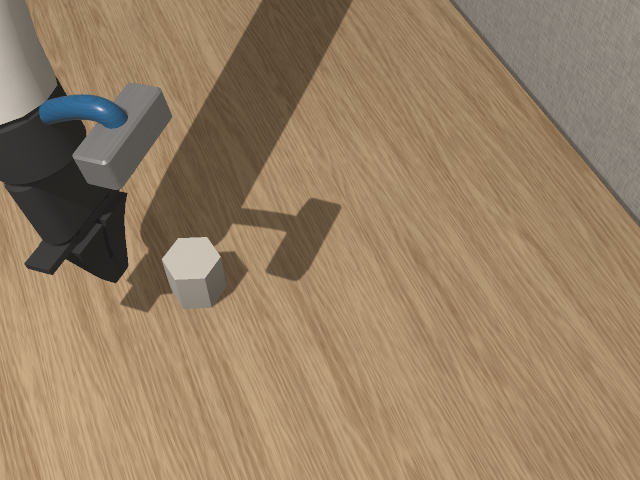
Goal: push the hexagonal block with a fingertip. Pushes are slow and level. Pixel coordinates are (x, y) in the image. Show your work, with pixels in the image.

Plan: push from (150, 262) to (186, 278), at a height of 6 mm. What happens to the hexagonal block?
Center of mass: (195, 273)
The line of the push goes through the center of mass.
That leaves almost no lever to turn it.
Answer: It slides along with almost no turn.
